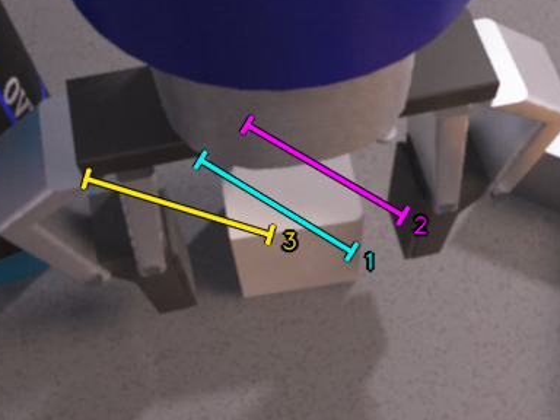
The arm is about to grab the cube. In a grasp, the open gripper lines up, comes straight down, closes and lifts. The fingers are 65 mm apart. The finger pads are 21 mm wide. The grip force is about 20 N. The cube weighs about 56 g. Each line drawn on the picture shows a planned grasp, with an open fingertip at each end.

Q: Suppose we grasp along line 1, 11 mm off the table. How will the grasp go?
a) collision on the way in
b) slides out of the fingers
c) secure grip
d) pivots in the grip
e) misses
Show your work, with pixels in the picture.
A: Open fingertips: (200, 160) and (351, 251)
Way in: a finger hits the cube at (361, 207).
Answer: a
